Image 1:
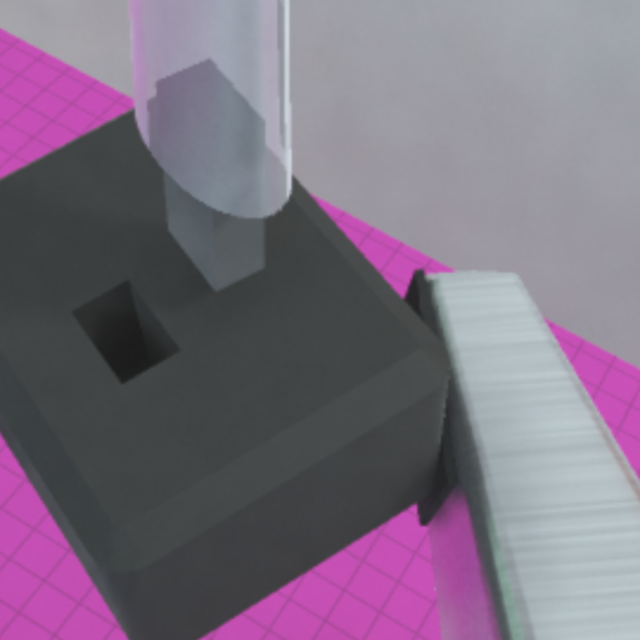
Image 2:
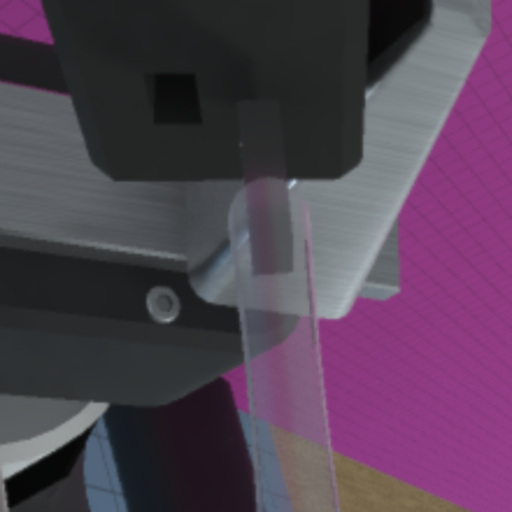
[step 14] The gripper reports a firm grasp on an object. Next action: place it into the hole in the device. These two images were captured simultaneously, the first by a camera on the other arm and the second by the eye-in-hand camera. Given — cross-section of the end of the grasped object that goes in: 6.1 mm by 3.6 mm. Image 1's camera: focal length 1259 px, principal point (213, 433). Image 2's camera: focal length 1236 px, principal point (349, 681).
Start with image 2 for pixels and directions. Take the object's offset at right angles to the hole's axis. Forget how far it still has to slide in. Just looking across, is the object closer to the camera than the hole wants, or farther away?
closer
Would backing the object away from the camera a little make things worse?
No
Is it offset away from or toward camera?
Toward
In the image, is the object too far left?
No
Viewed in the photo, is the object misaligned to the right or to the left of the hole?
Right
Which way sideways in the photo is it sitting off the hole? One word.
right
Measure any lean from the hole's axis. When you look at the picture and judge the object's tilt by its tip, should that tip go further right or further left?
The tip should go further right.
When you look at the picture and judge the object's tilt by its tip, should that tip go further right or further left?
The tip should go further right.
